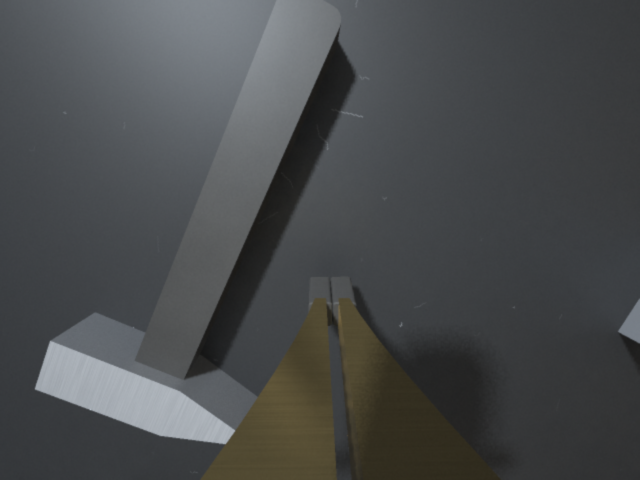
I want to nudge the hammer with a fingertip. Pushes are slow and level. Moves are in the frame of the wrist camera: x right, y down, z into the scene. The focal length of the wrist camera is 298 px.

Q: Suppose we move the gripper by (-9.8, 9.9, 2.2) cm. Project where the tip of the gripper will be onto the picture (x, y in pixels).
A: (141, 468)

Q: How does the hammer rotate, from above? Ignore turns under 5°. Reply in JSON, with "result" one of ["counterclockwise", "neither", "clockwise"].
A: {"result": "clockwise"}

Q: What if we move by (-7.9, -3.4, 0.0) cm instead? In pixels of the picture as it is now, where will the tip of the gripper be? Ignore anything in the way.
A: (155, 212)
